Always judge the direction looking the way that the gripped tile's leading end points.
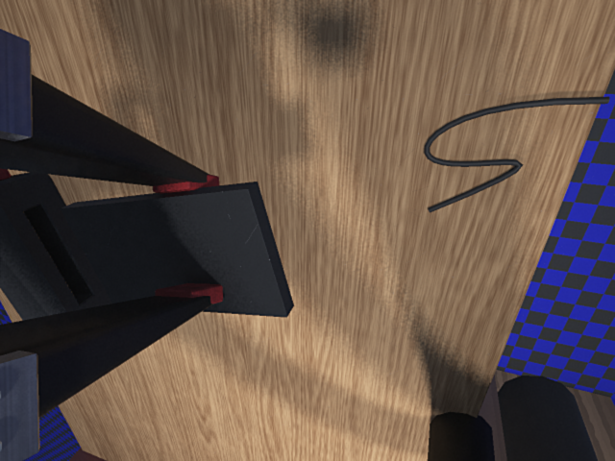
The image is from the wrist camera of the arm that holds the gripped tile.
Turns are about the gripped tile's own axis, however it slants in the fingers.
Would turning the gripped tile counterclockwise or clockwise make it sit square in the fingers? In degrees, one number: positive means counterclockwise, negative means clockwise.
-27
